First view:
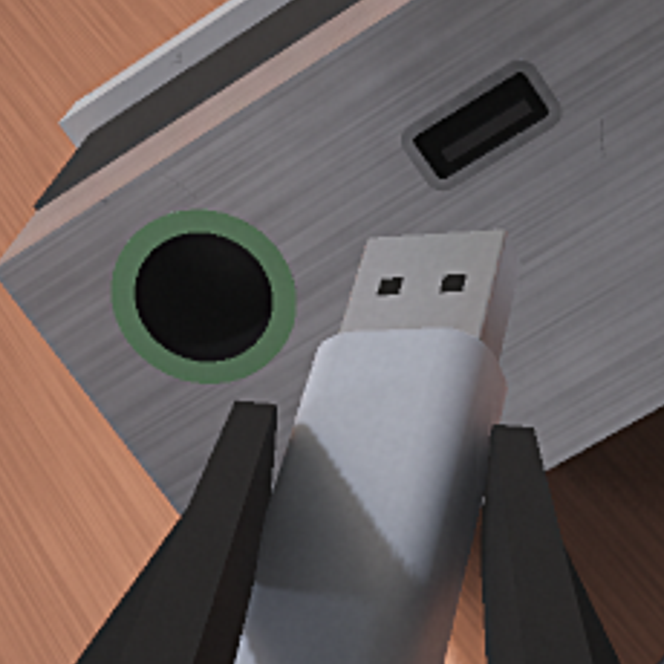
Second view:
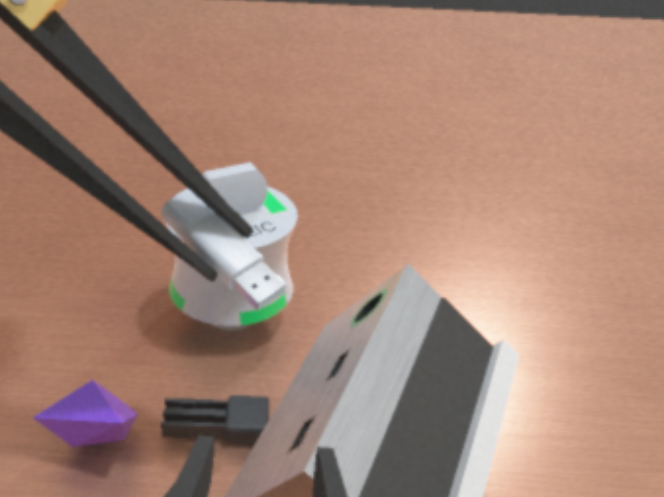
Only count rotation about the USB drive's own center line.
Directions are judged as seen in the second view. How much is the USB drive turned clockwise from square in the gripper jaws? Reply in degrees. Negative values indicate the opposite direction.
22.1
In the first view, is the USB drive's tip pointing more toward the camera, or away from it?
away
